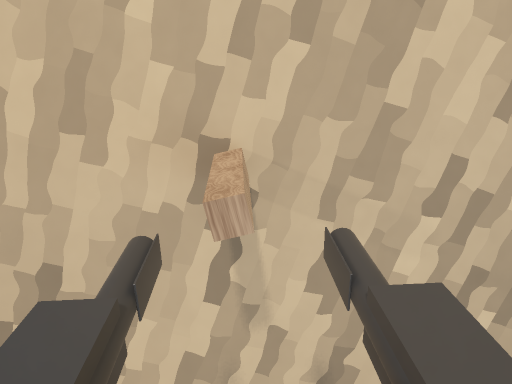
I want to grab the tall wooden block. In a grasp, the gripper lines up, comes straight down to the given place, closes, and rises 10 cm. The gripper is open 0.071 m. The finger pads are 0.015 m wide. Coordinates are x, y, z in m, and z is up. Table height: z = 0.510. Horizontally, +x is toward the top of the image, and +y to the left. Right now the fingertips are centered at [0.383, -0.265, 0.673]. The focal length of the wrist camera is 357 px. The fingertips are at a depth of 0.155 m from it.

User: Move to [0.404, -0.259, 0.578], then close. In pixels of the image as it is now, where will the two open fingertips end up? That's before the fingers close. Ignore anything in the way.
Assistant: [177, 151] and [285, 148]

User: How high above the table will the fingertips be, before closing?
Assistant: 0.068 m

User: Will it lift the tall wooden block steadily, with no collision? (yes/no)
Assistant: no

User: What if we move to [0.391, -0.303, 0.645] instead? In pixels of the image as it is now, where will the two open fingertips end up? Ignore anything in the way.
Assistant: [247, 207] and [387, 202]

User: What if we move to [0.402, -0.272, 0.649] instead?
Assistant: [182, 188] and [330, 183]

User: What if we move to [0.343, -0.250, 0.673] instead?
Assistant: [137, 325] and [288, 318]

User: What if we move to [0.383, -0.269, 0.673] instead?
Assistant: [171, 248] and [334, 242]

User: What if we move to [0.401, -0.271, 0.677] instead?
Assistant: [170, 215] and [345, 209]

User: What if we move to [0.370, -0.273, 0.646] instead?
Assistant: [189, 245] and [326, 240]

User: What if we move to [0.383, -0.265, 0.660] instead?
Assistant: [165, 235] and [317, 229]
